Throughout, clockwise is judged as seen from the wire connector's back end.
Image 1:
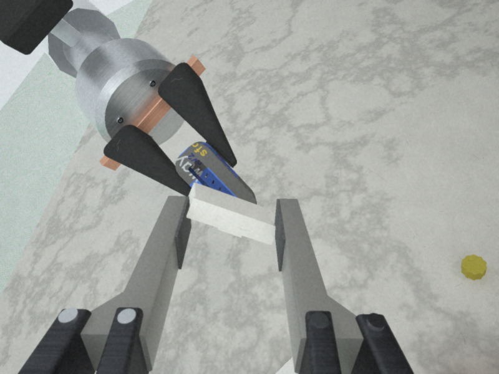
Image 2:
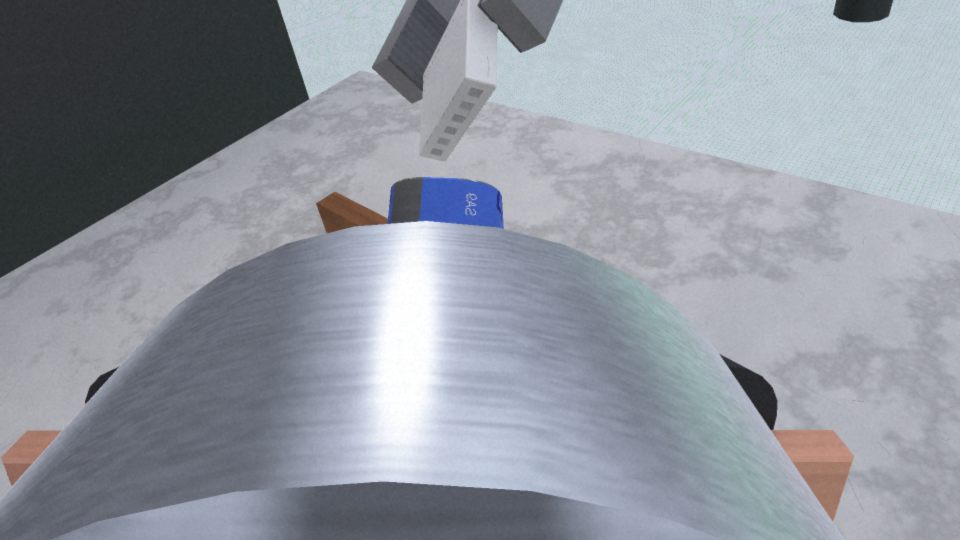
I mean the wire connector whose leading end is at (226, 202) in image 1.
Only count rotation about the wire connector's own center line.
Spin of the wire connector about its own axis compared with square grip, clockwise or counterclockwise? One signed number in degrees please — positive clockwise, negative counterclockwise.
22
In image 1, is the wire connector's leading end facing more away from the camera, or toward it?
Away
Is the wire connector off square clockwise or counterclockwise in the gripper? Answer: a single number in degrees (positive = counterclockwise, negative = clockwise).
-22
